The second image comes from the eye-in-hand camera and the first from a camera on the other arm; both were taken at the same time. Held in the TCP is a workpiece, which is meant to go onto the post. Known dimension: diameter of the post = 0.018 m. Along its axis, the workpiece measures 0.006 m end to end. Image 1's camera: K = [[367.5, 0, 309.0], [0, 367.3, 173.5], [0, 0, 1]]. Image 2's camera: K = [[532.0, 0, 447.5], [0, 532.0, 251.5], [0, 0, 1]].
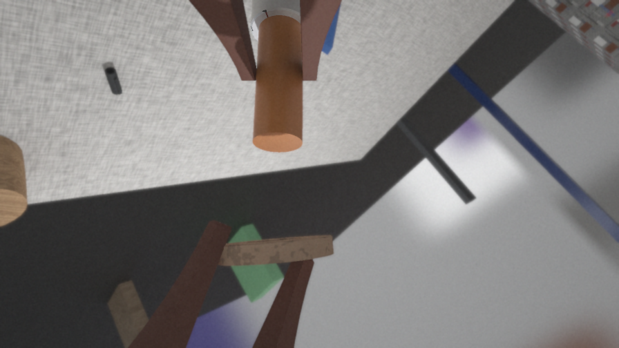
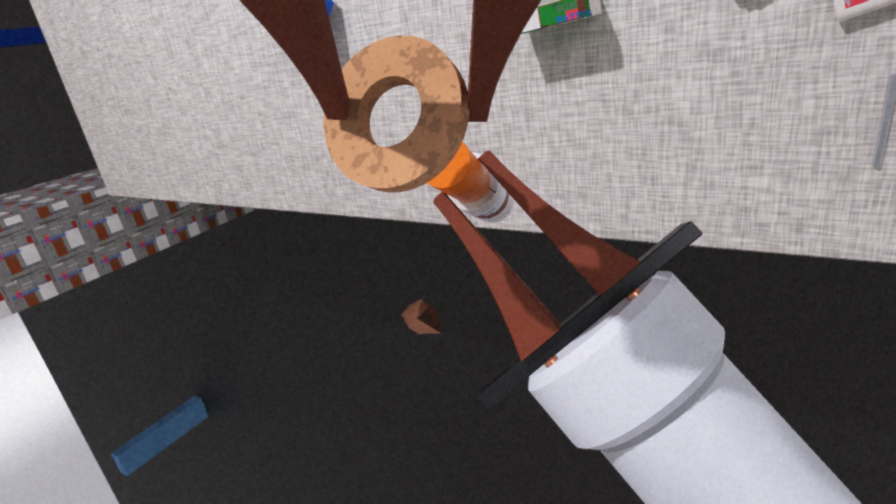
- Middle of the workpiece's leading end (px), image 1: (275, 240)
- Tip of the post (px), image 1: (277, 143)
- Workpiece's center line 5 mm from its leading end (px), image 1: (276, 254)
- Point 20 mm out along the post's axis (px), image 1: (276, 196)
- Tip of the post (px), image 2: (442, 160)
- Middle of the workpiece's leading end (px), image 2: (399, 118)
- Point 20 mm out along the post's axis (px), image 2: (426, 148)
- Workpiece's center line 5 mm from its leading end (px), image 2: (390, 112)
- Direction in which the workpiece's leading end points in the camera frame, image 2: [0.39, 0.10, 0.92]
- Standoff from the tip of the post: 33.9 mm
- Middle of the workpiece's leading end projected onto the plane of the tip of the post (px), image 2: (430, 145)
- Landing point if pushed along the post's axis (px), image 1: (277, 149)
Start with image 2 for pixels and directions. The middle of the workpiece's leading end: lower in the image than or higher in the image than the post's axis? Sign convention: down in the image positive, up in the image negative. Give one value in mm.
-5.1
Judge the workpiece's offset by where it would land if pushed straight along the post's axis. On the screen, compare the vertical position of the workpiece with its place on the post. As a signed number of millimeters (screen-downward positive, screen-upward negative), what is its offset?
-5.1 mm
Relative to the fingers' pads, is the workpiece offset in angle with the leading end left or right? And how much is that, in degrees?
Right, 22.9°
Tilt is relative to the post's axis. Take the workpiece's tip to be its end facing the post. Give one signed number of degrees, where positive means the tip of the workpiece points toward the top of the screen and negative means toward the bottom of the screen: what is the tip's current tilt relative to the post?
-4.9
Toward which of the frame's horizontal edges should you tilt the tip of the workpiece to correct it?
Toward the top edge
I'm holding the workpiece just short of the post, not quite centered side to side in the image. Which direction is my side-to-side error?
Leftward.
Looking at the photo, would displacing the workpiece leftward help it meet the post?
No
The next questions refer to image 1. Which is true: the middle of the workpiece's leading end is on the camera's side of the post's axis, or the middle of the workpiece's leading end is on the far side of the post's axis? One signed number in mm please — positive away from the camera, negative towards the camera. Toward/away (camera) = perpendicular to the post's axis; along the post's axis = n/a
+6.4
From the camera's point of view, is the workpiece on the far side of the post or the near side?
The far side
